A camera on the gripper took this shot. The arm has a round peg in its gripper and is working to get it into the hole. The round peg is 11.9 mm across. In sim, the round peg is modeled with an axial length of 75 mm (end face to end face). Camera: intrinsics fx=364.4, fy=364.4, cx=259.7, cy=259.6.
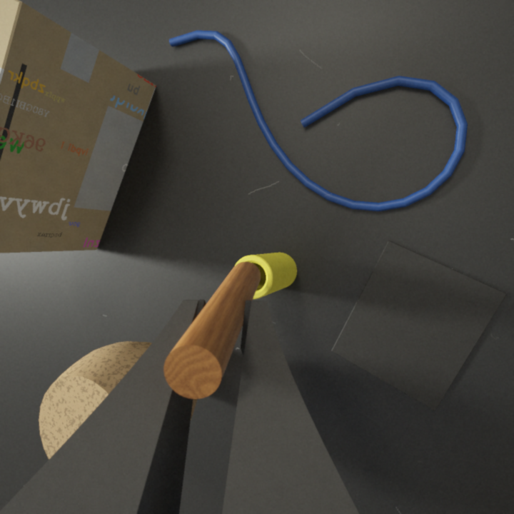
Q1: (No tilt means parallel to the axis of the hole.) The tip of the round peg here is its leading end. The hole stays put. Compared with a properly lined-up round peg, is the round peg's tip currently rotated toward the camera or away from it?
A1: The tip is rotated 12° away from the camera.
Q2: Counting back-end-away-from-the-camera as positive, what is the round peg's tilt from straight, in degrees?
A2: -12 degrees
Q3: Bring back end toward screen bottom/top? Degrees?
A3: Toward screen top, 13°
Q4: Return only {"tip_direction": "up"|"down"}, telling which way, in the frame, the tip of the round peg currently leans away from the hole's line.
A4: {"tip_direction": "up"}
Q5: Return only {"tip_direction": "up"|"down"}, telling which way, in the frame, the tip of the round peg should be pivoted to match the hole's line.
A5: {"tip_direction": "down"}
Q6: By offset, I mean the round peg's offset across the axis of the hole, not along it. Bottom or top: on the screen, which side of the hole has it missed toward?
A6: top
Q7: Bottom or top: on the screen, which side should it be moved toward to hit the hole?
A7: bottom
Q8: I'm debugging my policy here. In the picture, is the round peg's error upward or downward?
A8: Upward
